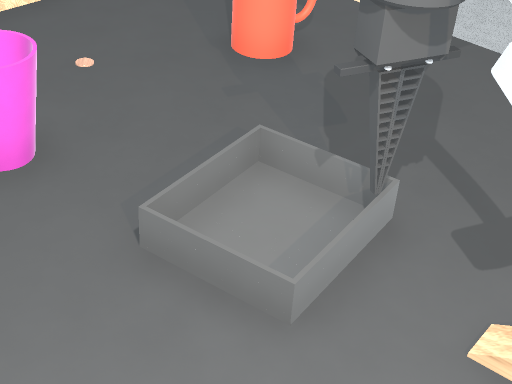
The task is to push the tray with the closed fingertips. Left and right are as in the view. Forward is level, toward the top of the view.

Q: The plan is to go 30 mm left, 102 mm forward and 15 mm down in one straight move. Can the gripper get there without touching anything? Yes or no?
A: No
